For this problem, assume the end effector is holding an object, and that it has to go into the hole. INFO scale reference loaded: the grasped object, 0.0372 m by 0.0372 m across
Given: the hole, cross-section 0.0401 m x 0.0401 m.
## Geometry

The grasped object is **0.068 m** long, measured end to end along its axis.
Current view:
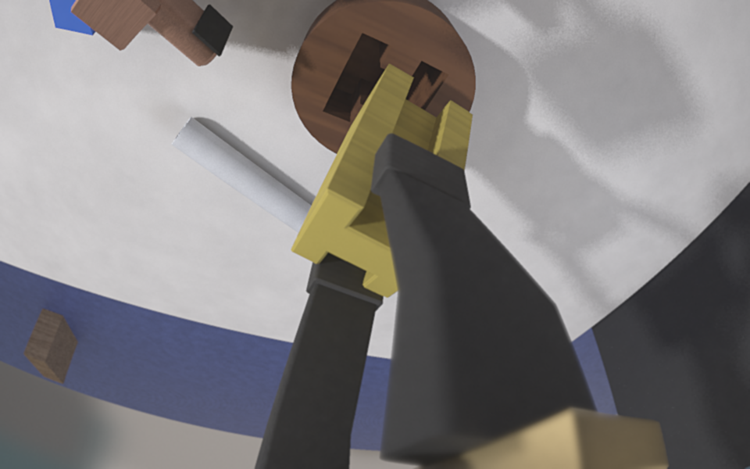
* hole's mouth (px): (384, 92)
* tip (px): (408, 118)
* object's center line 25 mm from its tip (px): (395, 158)
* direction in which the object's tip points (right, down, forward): [0.26, -0.78, 0.58]
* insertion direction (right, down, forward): [-0.02, -0.73, 0.68]

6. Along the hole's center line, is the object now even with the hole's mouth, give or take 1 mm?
no
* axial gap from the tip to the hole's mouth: 13.9 mm
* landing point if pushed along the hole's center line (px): (406, 103)
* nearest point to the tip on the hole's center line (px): (385, 107)
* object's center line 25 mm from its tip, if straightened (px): (414, 154)

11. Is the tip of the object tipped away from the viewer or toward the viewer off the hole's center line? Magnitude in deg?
toward, 4°

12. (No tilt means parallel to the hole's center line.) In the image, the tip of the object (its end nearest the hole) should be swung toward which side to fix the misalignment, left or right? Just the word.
left

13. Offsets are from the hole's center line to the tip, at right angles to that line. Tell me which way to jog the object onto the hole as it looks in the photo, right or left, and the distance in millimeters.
Left, 8.7 millimeters

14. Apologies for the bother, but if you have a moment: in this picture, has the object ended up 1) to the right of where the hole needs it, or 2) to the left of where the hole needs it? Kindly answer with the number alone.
1

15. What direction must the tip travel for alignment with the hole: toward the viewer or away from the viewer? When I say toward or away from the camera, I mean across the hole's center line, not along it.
toward

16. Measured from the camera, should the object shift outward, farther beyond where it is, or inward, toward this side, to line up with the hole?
Inward
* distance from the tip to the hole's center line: 11.0 mm
